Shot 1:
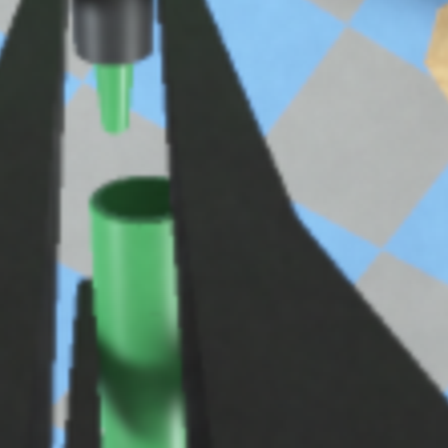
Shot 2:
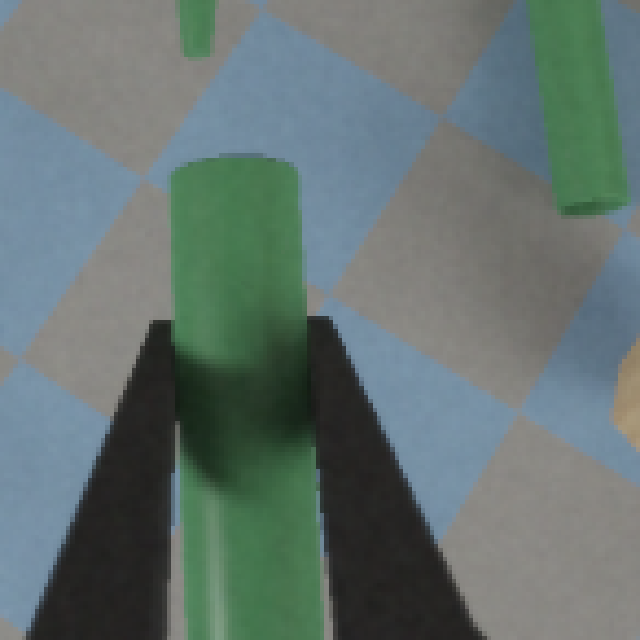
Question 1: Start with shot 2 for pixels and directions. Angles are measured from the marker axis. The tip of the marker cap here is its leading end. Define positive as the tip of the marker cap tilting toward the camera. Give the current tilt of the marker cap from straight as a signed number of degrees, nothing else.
-5
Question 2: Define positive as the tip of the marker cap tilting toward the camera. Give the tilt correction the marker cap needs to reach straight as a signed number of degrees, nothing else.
5
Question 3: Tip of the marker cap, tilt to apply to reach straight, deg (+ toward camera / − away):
5°
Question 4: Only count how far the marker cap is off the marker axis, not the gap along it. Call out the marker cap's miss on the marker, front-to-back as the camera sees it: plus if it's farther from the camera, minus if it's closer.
+3.2 mm
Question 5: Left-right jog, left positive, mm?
3.5 mm
